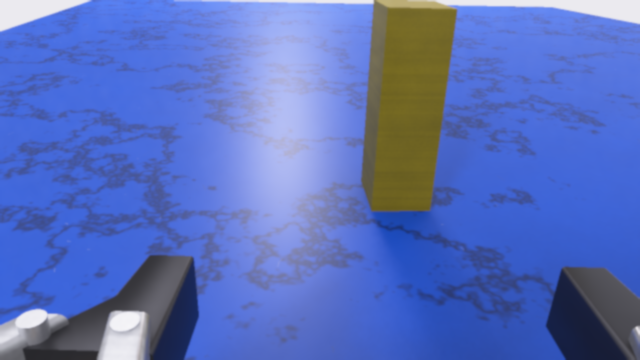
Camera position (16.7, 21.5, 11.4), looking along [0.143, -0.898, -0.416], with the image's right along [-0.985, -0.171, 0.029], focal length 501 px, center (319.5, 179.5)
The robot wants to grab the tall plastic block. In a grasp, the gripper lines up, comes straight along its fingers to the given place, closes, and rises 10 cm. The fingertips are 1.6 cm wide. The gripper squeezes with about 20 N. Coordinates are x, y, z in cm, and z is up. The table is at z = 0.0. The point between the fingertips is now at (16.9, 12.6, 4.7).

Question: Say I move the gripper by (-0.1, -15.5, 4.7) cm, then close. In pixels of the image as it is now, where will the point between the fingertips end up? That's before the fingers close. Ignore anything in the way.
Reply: (410, 2)

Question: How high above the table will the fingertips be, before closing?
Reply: 9.3 cm

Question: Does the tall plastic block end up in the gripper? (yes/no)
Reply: yes

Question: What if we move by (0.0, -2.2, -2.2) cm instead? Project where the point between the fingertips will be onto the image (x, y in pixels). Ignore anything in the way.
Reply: (374, 310)

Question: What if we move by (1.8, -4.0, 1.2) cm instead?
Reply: (323, 165)

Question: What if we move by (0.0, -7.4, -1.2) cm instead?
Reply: (387, 194)

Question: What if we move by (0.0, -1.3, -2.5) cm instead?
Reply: (371, 341)

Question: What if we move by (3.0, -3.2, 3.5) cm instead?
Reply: (277, 89)

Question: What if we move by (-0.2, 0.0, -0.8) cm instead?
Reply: (381, 324)
